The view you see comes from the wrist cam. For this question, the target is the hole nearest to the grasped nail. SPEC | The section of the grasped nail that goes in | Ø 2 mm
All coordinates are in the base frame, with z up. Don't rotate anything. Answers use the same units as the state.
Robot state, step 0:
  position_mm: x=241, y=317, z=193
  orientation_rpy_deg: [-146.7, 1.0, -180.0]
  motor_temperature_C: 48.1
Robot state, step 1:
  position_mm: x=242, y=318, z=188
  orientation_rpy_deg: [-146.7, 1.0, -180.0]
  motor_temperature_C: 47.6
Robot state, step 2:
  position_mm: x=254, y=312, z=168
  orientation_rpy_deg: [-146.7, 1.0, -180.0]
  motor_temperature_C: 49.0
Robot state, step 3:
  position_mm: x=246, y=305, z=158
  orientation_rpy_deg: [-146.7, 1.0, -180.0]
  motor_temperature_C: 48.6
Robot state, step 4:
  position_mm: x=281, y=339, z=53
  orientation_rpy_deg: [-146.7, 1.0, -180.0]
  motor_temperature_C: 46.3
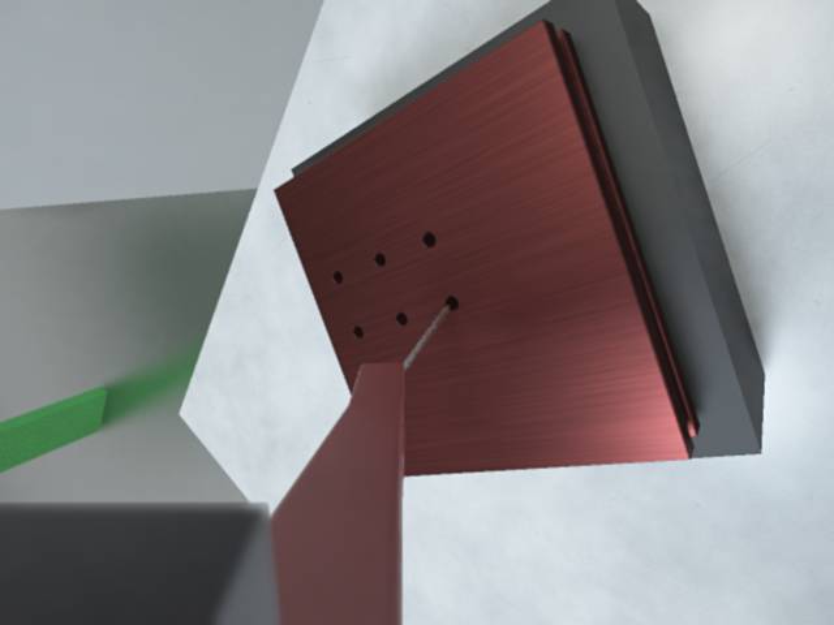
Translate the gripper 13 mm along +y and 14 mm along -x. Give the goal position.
x=267, y=352, z=53

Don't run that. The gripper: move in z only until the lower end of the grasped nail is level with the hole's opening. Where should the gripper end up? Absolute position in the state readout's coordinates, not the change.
x=281, y=339, z=52
